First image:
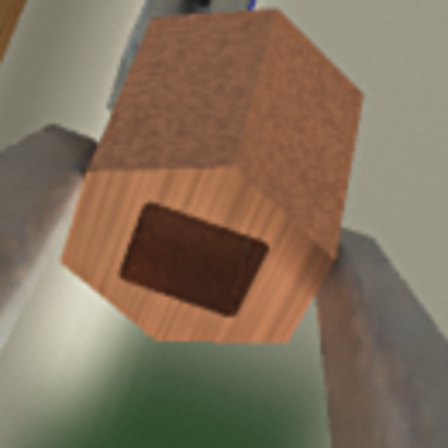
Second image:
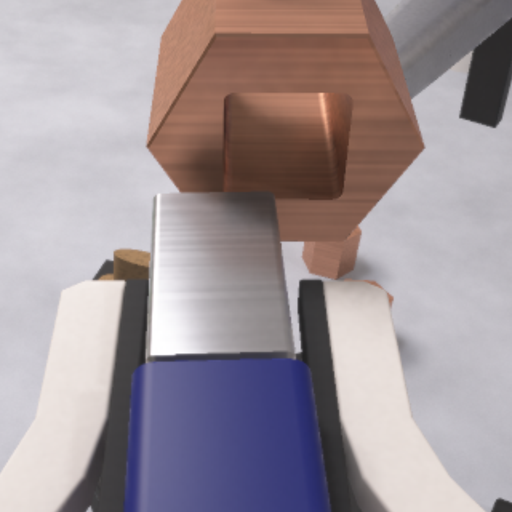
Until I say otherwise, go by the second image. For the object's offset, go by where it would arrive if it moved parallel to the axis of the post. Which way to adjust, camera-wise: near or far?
Far.
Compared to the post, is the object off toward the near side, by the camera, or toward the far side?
Toward the near side, 7.8 mm.
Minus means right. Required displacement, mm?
8.4 mm
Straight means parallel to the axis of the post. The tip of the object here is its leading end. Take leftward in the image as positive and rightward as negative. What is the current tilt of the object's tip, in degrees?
2°
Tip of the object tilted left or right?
Left
